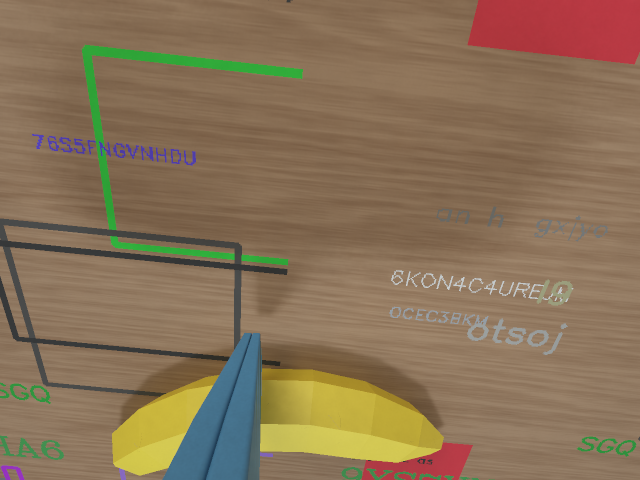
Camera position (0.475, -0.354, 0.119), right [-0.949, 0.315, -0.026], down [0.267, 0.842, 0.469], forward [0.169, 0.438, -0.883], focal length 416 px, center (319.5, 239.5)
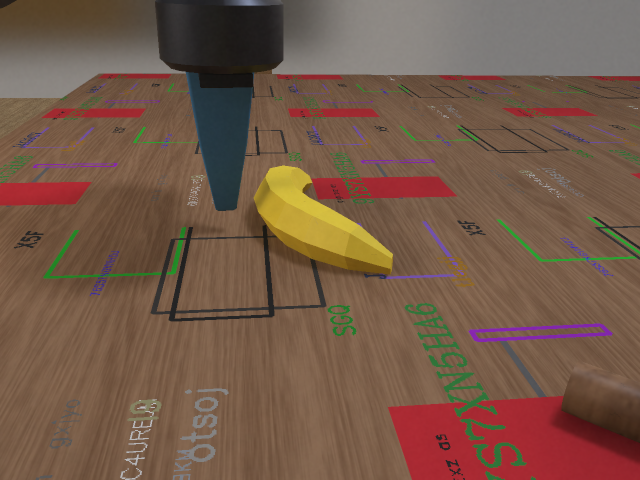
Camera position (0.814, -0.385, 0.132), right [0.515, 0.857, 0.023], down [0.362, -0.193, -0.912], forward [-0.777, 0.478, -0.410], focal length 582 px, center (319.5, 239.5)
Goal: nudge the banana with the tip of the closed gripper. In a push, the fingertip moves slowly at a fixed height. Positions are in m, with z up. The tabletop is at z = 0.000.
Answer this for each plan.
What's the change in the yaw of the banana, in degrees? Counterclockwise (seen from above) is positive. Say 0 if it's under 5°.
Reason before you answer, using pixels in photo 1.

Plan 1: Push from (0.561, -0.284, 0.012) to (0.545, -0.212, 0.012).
Center of mass: (260, 421)
Path: (152, 334) to (272, 456)
Looking along the push, its line passes 0.007 m right of the center of mass.
Pushing on the right turns it counterclockwise.
Answer: 29
